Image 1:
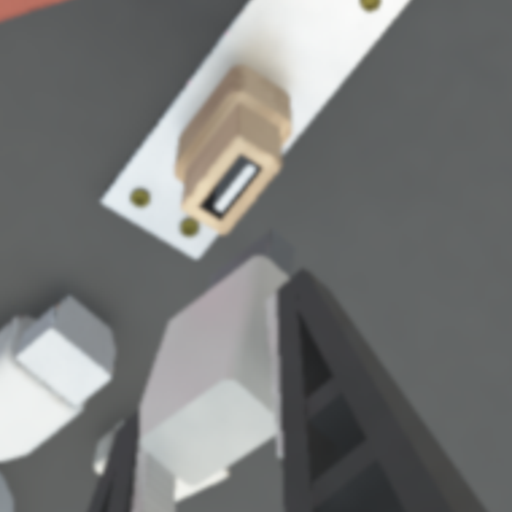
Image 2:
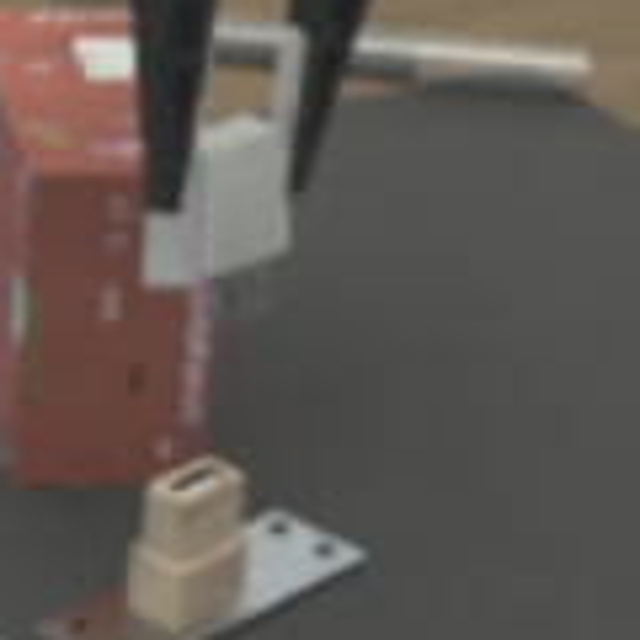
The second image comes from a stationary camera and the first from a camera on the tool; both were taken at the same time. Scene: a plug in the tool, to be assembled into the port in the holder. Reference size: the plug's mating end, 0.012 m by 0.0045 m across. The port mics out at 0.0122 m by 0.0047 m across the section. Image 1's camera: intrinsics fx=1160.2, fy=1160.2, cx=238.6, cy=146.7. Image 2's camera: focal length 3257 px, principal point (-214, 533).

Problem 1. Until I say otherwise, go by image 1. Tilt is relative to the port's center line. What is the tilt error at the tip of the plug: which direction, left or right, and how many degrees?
Right, 7°
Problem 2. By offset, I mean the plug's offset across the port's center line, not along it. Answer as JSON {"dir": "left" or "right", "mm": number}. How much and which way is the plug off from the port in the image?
{"dir": "right", "mm": 4}
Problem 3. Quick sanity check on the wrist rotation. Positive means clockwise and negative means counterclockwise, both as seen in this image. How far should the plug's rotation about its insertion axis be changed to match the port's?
-10°
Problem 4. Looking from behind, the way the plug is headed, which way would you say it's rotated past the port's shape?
Clockwise.
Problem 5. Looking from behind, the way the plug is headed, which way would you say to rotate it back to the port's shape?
Counterclockwise.
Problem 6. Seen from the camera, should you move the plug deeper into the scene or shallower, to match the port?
Deeper
